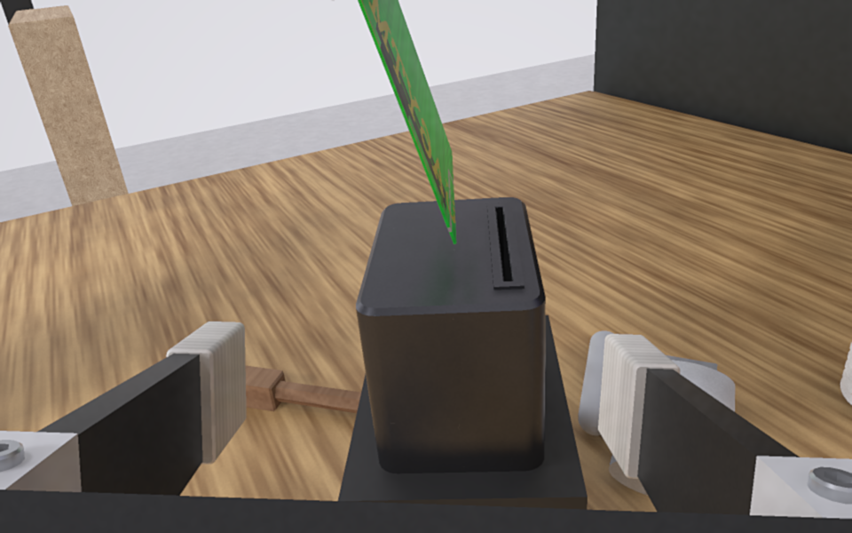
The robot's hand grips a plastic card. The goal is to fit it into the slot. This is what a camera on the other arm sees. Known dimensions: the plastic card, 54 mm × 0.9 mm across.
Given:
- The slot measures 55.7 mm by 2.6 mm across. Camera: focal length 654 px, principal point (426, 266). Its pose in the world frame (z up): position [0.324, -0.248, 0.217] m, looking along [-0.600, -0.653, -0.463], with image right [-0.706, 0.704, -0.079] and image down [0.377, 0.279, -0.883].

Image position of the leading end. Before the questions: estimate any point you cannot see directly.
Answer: (453, 194)
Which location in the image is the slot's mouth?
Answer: (503, 239)
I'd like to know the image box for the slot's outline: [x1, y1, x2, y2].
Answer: [495, 206, 512, 281]
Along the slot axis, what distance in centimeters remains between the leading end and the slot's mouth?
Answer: 1.1 cm
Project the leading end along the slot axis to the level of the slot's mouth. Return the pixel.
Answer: (455, 224)
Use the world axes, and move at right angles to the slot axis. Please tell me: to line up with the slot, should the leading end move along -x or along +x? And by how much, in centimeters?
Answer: 0.0 cm
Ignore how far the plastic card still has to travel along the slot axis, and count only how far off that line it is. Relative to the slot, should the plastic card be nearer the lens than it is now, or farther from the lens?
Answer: Nearer
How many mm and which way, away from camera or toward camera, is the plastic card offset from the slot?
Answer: 14 mm away from the camera.
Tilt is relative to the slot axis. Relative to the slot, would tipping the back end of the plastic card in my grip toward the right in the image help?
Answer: Yes
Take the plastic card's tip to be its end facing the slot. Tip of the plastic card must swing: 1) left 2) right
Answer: 1
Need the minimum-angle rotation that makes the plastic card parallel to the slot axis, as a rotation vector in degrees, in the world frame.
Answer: [-1, -19, 0]
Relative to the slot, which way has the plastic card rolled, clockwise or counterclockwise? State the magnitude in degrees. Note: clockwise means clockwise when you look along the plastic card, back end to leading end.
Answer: 0 deg
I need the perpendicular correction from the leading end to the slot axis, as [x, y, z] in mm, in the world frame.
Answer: [-0.2, 21.3, 0.0]
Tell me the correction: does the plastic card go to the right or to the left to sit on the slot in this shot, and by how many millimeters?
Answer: To the right, 16 millimeters
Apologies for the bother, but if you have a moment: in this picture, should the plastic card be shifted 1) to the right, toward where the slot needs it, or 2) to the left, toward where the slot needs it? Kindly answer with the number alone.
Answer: 1
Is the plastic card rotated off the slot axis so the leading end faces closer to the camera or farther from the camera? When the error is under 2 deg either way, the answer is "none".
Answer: Farther
